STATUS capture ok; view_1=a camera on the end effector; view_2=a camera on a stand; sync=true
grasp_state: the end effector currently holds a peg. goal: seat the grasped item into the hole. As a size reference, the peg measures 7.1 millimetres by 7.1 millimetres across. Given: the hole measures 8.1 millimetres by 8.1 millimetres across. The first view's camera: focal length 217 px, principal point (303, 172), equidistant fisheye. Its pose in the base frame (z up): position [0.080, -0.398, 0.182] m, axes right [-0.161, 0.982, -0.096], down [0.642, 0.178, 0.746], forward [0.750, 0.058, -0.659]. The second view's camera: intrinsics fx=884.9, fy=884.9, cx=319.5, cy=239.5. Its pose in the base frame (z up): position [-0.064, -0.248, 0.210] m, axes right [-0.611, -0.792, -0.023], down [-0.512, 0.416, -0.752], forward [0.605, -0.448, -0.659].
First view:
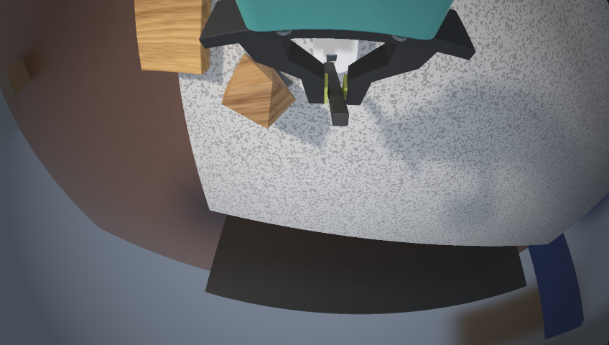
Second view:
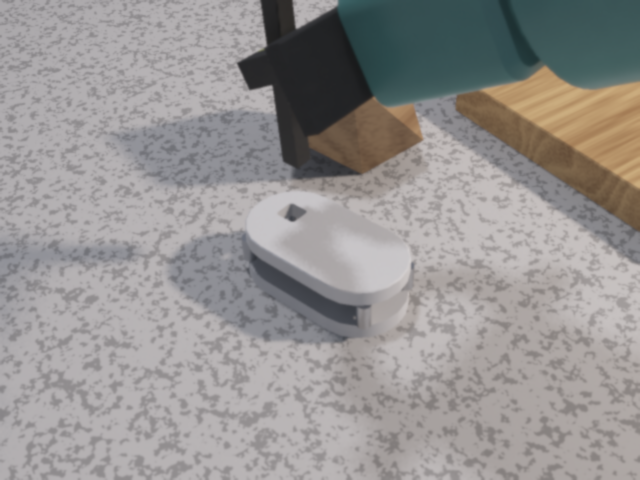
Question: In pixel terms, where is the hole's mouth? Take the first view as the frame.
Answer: (331, 58)
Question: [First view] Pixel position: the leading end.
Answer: (328, 66)
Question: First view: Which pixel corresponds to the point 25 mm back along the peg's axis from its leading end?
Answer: (332, 81)
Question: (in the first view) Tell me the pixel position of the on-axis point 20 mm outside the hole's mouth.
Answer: (332, 67)
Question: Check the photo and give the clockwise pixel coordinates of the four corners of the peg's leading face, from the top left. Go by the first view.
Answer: (323, 62), (333, 62), (333, 71), (323, 71)
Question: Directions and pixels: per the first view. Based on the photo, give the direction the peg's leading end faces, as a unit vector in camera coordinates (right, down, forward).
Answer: [0.01, -0.75, 0.66]
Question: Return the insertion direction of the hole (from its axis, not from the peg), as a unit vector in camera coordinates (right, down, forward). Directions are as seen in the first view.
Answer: [0.10, -0.75, 0.66]
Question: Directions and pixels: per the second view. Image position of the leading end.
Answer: (296, 159)
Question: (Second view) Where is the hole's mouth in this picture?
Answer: (291, 212)
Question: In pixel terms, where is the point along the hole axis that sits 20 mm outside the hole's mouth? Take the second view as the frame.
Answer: (289, 166)
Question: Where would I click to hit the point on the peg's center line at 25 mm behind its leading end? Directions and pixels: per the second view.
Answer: (288, 98)
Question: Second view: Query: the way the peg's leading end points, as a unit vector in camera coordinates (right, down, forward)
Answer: [0.08, 0.71, 0.70]
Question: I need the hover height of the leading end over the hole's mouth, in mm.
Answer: 22
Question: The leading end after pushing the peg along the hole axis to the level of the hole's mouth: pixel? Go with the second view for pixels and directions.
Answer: (299, 210)
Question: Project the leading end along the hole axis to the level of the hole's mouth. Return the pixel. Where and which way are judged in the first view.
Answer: (328, 57)
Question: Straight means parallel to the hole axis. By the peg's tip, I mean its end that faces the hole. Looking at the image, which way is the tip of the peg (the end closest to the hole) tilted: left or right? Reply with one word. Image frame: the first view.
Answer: left
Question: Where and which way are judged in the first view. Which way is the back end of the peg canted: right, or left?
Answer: It's canted right.
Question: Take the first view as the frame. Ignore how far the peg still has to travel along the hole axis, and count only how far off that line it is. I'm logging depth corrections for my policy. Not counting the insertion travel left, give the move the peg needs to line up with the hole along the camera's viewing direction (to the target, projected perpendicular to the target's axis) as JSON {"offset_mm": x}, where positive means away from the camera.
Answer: {"offset_mm": 1}
